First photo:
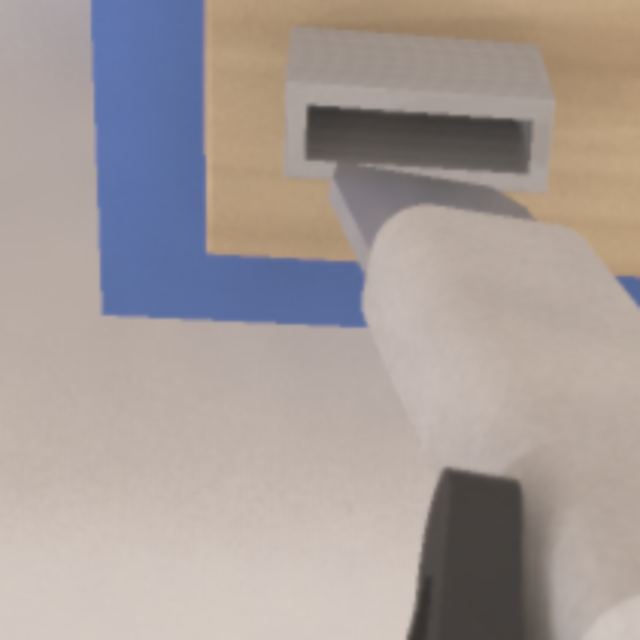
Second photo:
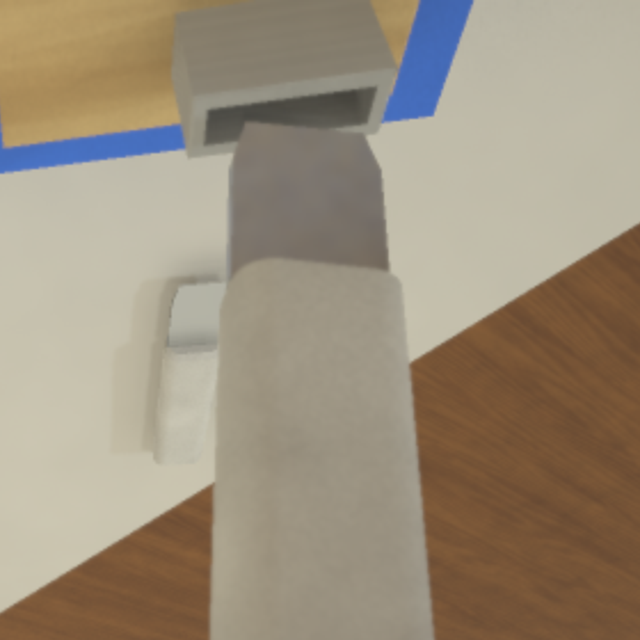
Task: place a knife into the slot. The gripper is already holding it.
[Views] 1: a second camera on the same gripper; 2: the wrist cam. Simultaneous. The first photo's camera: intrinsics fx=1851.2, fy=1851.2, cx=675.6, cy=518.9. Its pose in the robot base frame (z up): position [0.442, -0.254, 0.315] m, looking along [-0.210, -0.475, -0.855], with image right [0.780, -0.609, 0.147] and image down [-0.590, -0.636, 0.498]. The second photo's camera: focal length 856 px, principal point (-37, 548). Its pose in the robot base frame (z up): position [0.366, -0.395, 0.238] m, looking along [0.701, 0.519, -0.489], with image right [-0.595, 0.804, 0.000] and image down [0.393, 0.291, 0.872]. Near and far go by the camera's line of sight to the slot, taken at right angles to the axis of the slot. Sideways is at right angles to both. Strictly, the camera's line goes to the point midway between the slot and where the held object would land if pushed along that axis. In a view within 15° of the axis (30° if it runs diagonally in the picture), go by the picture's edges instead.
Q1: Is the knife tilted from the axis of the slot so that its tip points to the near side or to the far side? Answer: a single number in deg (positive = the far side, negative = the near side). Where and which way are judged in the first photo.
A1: 1
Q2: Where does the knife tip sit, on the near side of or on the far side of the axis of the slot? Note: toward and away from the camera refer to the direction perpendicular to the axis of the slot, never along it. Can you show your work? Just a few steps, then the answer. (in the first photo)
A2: The first photo: tip at (414, 179), slot at (419, 140)
The second photo: tip at (303, 130), slot at (287, 117)
Let g be the gap along the axis, d the offset away from the first photo's camera, and s the offset to the right in the first photo
s ≈ -0.9 mm
In the first photo it looks 4.0 mm out along the axis: 0.32 g + 0.95 d + 0.01 s = 4.0
In the second photo it looks 2.6 mm out along the axis: 0.62 g - 0.76 d - 0.21 s = 2.6
Solving: g = 6.4 mm, d = 2.1 mm
Answer: Far side
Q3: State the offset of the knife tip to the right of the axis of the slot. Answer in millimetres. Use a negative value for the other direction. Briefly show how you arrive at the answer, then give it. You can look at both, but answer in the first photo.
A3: Tip at (414, 179), slot at (419, 140)
Gap along the axis ≈ 6.5 mm
Pushed straight in, it lands at (413, 159)
Its miss has a component of 7.9 px left
Scale that way ≈ 9.19 px/mm
Offset = 7.9 / 9.19 = 0.9 mm
Answer: -0.9
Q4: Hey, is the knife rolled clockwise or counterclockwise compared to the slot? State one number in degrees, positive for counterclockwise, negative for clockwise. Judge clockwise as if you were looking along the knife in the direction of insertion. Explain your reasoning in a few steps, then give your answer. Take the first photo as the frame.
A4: Across its tip, its midline runs from (336, 166) to (490, 191)
Matched to the slot, that would run from (335, 178) to (491, 180)
So it's rolled about 9° clockwise
Answer: -9
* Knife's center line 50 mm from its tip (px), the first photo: (525, 360)
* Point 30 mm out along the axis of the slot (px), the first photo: (428, 241)
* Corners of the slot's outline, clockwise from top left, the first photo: (306, 104), (533, 120), (528, 174), (304, 160)
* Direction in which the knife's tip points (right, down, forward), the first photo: [-0.30, -0.46, 0.83]
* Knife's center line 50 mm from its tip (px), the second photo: (310, 413)
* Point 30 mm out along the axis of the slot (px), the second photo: (329, 256)
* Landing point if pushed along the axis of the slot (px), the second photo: (294, 103)
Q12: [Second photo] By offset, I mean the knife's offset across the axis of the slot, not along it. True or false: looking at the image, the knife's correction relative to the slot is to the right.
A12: False
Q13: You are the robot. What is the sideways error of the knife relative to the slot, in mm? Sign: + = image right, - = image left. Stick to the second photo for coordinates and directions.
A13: +1.4 mm
